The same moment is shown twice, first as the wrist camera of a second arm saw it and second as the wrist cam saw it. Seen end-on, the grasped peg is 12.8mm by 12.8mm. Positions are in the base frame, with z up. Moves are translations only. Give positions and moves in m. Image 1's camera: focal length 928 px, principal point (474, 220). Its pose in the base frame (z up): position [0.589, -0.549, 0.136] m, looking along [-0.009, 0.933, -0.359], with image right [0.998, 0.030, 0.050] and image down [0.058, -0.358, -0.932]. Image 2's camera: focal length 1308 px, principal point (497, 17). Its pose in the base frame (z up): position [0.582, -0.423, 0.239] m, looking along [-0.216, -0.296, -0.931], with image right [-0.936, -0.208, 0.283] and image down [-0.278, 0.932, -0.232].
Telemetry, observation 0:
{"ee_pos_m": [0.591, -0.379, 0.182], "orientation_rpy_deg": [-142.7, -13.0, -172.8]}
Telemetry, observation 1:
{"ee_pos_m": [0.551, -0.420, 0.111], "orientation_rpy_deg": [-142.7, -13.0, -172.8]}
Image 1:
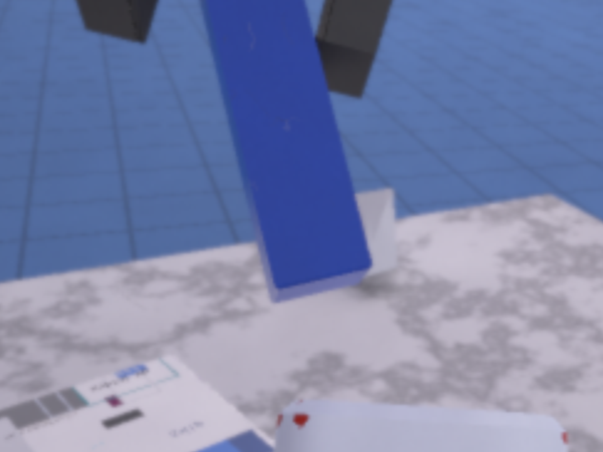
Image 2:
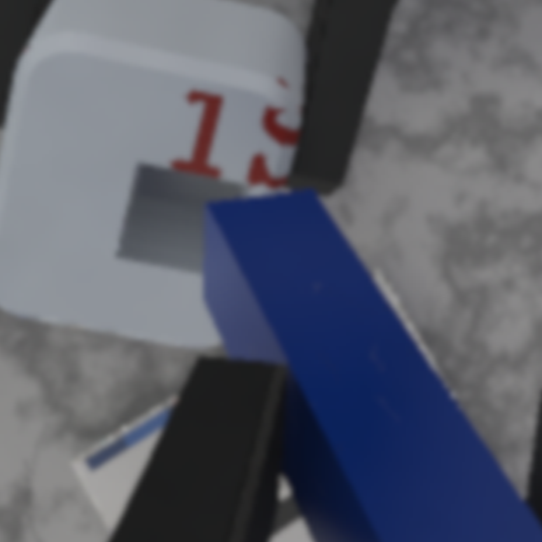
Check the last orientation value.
[-142.7, -13.0, -172.8]
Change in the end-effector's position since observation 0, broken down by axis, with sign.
[-0.040, -0.041, -0.071]
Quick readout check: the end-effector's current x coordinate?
0.551
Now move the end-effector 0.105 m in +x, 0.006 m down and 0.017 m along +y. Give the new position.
[0.656, -0.403, 0.105]
